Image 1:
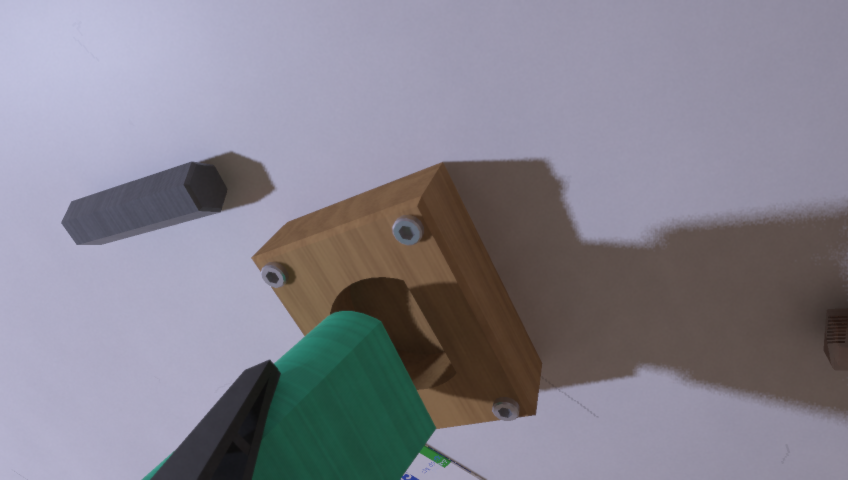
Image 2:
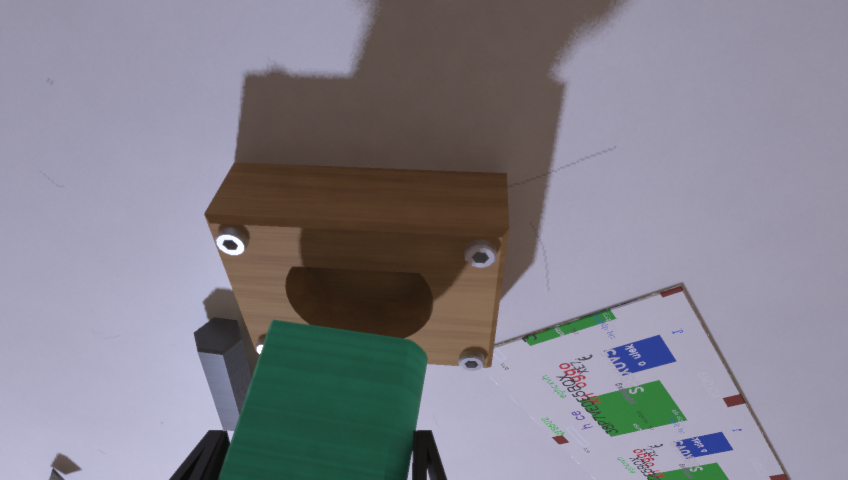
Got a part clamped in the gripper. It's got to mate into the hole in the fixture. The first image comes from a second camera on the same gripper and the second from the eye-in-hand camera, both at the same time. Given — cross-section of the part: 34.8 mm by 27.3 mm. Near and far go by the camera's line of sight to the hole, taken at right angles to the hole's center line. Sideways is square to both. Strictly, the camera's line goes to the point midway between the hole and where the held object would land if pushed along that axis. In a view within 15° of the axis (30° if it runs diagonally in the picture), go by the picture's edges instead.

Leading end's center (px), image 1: (377, 375)

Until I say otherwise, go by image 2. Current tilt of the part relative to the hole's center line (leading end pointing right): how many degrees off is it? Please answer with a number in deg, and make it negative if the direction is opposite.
+1.4
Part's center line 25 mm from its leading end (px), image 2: (318, 468)
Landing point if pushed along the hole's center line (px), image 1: (396, 336)
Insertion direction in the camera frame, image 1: [0.26, -0.49, 0.83]
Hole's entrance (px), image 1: (396, 336)
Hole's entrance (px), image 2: (359, 299)
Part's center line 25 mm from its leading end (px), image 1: (300, 460)

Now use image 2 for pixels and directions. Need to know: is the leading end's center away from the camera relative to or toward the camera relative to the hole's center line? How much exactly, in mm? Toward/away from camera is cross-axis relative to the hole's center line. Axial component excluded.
0.0 mm
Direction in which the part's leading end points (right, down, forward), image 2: [0.17, -0.85, 0.50]

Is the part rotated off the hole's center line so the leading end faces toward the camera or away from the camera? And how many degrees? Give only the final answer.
Toward, 16.8°

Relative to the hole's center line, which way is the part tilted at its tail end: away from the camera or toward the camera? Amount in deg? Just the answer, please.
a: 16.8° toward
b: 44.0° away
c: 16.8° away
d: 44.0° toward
c
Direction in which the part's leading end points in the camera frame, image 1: [0.53, -0.47, 0.70]
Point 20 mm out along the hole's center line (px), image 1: (367, 396)
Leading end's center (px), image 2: (348, 346)
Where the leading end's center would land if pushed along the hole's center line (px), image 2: (359, 299)
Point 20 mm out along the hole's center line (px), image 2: (343, 372)
